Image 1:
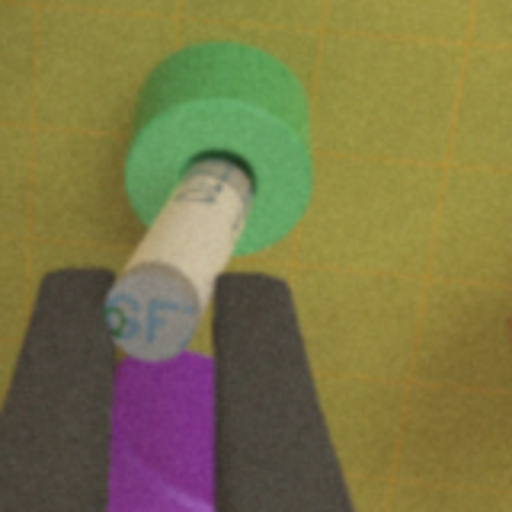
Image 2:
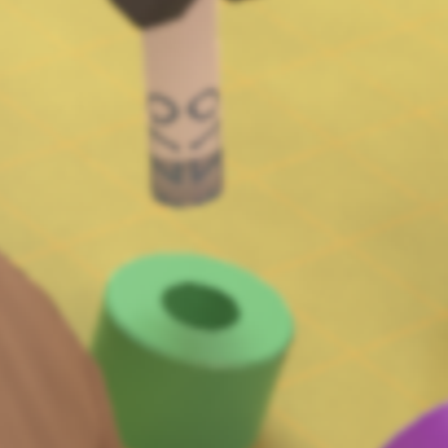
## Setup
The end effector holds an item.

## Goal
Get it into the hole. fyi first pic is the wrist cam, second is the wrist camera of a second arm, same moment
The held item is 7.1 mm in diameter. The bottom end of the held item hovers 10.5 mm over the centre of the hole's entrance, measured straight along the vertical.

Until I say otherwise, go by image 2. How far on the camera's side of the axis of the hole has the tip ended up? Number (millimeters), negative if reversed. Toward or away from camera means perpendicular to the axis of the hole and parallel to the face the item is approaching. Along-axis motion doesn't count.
-3

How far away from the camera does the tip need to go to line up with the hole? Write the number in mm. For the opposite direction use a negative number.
-3

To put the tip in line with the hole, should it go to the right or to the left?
Right

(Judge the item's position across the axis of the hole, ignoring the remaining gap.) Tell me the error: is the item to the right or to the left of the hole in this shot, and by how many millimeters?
To the left, 5 millimeters
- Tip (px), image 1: (215, 196)
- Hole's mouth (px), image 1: (217, 182)
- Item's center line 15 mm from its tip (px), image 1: (184, 252)
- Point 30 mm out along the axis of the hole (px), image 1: (206, 378)
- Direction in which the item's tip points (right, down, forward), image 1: [0.24, -0.17, 0.96]
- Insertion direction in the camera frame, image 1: [0.09, -0.43, 0.90]
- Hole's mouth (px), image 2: (200, 306)
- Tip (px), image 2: (187, 190)
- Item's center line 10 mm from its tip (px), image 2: (182, 95)
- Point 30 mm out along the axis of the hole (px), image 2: (284, 36)
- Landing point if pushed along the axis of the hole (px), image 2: (161, 278)
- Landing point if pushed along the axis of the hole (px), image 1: (218, 137)

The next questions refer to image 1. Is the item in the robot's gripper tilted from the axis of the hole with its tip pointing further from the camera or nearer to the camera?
Further

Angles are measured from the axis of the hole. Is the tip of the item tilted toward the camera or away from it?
away

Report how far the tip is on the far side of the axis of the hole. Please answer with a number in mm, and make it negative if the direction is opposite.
-5

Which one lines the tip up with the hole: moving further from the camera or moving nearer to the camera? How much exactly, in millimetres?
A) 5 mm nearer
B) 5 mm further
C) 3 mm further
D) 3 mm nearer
B
